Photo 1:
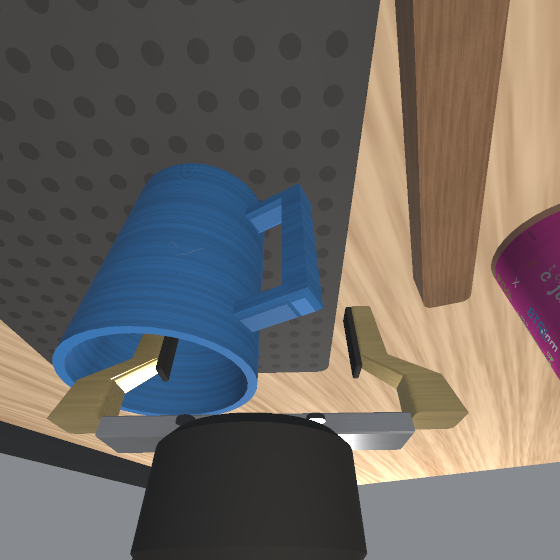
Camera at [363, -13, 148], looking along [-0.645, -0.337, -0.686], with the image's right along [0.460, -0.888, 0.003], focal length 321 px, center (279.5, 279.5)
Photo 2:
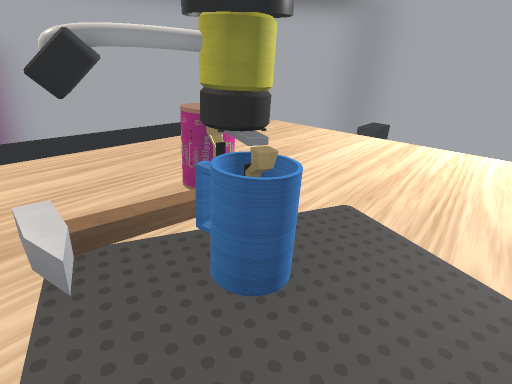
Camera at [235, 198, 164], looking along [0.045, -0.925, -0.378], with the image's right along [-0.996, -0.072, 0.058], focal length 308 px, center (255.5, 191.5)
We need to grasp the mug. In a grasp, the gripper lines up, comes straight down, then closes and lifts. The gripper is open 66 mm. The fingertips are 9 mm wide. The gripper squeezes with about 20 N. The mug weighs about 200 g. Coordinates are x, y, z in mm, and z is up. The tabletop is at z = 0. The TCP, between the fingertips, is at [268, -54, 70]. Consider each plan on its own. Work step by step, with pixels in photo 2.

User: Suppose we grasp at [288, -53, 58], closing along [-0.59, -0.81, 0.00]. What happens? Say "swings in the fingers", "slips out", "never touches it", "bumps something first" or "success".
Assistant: Open fingertips: [179, 202] and [235, 183]
Their height above the table: 58 mm
Way in: clear.
The fingers overlap it by 26 mm from their tips.
Width at the pads: 11 mm
Once gripped, the pads press on it head-on.
Weight: about 200 g
Center of mass: [246, 223], 46 mm horizontally from the middle of where it's gripped
The pads can hold that.
Answer: success

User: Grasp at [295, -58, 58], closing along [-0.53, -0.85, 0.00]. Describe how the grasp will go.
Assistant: Open fingertips: [174, 199] and [227, 179]
Their height above the table: 58 mm
Way in: clear.
The fingers overlap it by 25 mm from their tips.
Width at the pads: 11 mm
Once gripped, the pads press on it head-on.
Weight: about 200 g
Center of mass: [246, 223], 53 mm horizontally from the middle of where it's gripped
The pads can hold that.
Answer: It's held firmly, and lifts cleanly.

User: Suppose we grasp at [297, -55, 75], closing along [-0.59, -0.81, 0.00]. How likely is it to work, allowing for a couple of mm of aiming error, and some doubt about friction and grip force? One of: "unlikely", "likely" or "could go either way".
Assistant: Open fingertips: [168, 180] and [226, 165]
Their height above the table: 75 mm
Way in: clear.
The fingers overlap it by 9 mm from their tips.
Width at the pads: 12 mm
Once gripped, the pads press on it head-on.
Weight: about 200 g
Center of mass: [246, 223], 52 mm horizontally from the middle of where it's gripped
The pads can hold that.
Answer: likely
